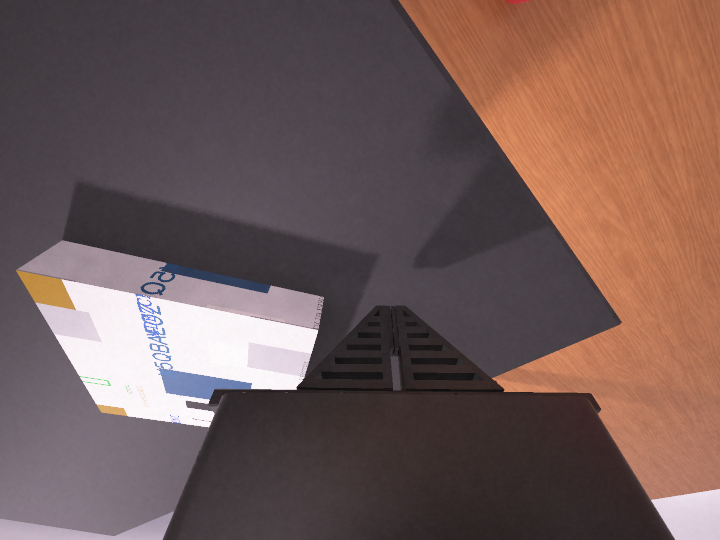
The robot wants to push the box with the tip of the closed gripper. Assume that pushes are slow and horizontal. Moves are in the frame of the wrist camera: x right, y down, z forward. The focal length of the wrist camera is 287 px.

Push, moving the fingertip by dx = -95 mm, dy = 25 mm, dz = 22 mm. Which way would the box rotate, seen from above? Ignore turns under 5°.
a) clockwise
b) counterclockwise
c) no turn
b
